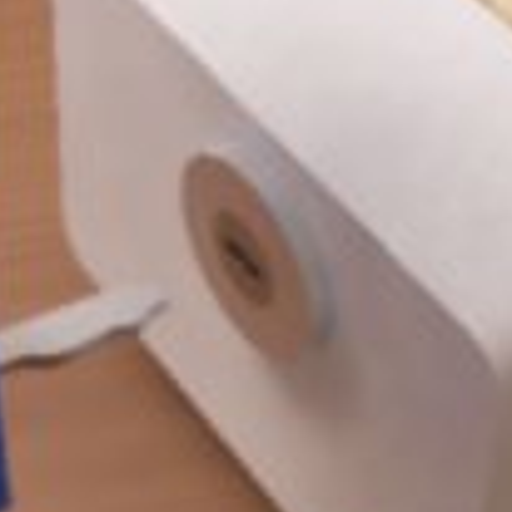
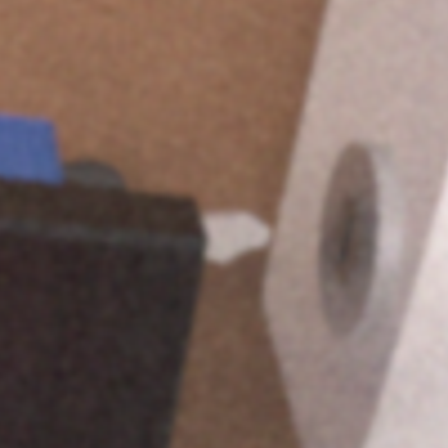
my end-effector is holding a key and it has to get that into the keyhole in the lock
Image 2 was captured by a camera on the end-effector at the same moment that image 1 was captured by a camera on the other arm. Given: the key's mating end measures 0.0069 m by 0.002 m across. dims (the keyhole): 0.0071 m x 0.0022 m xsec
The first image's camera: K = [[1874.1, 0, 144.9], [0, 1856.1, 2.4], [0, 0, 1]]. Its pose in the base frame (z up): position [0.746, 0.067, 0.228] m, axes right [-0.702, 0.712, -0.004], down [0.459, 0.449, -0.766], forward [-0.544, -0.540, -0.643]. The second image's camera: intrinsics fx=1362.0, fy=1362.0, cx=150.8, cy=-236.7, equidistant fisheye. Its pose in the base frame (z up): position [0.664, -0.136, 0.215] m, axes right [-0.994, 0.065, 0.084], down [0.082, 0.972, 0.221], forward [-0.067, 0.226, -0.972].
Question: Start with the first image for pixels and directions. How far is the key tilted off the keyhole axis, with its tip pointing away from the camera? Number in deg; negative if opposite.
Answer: 11

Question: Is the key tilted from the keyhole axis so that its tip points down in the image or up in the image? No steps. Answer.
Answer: Down

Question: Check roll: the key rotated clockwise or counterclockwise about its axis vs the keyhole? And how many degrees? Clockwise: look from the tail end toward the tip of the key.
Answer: 8° counterclockwise

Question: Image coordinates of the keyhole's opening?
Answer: [243, 259]

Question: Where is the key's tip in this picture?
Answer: [163, 298]

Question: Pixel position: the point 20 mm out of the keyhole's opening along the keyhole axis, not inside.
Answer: [99, 328]

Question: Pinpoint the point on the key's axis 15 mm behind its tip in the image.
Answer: [56, 339]

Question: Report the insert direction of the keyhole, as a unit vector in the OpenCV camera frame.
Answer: [0.85, -0.35, 0.41]

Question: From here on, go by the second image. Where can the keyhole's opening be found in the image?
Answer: [346, 239]

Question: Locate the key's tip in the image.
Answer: [265, 234]

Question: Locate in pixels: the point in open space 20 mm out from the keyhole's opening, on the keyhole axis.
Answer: [202, 229]

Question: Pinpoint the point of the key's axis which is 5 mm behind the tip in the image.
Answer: [230, 236]

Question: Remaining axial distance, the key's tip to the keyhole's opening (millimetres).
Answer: 11.4 mm

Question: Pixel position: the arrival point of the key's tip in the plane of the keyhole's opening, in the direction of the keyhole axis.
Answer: [346, 239]

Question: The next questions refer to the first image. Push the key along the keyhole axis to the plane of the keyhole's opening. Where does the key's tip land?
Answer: [243, 260]

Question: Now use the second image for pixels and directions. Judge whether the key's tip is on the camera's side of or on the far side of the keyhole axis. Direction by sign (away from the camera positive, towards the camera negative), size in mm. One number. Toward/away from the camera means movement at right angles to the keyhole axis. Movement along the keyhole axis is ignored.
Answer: 0.1
